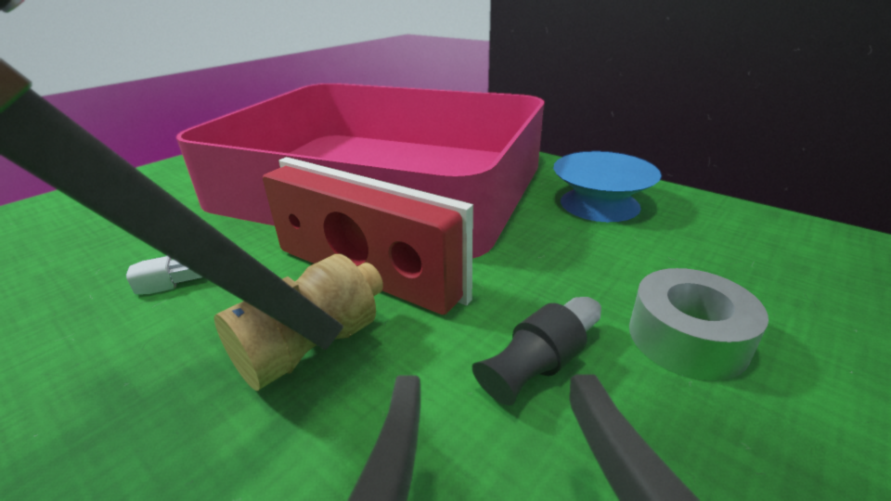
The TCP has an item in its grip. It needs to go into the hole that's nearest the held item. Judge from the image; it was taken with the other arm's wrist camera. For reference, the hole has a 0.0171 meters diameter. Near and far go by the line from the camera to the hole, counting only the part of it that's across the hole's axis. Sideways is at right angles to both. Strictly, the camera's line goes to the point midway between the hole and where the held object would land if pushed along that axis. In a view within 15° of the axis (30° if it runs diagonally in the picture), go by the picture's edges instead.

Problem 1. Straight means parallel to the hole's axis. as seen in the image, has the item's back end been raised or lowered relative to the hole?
it's been raised.
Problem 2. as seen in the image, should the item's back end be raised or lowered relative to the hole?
it should be lowered.
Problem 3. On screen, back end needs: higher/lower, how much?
Lower, 8°
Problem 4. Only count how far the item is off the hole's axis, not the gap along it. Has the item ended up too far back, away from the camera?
Yes
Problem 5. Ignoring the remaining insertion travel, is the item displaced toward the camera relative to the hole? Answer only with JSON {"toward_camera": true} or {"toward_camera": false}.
{"toward_camera": false}
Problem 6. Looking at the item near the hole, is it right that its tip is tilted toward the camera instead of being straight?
Yes
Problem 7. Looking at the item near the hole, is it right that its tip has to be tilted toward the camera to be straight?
No
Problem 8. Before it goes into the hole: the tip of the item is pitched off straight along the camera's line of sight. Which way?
Toward the lens
